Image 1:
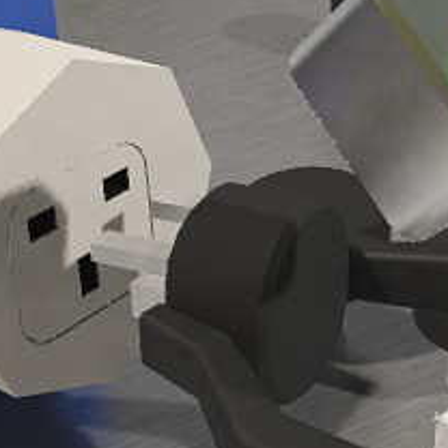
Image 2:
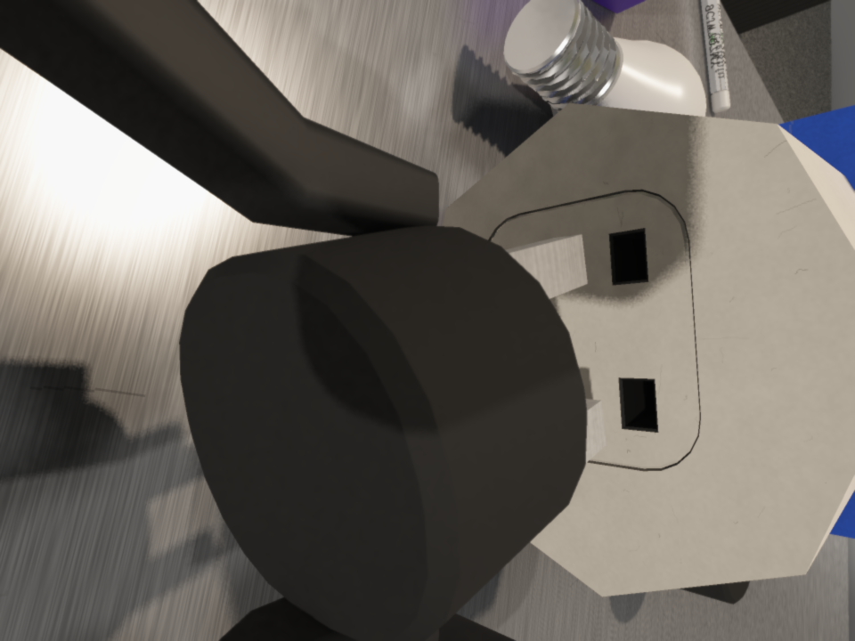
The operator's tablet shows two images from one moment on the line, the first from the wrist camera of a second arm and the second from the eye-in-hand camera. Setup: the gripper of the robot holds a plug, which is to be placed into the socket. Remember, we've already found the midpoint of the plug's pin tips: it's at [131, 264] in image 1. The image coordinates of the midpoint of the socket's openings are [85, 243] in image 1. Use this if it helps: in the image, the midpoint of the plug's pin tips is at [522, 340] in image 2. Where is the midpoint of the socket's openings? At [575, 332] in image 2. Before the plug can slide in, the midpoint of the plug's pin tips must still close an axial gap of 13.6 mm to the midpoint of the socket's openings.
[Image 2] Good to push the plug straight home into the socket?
Not yet. Swing the plug's tail end 10 degrees up in the image, pivoting on its leading end. Roll it 2 degrees counterclockwise, as seen from its tail end. Shift the plug 0.9 mm closer to the camera. Then slide it straight in.
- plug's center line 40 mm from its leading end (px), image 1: [305, 302]
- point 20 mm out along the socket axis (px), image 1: [153, 269]
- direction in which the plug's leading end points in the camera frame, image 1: [-0.84, -0.20, 0.51]
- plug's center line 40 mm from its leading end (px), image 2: [287, 450]
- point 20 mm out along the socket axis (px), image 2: [499, 343]
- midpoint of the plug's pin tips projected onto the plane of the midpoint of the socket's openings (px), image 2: [570, 333]
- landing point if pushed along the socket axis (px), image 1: [86, 246]
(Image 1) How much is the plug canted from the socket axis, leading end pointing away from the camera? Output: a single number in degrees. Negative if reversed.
-8
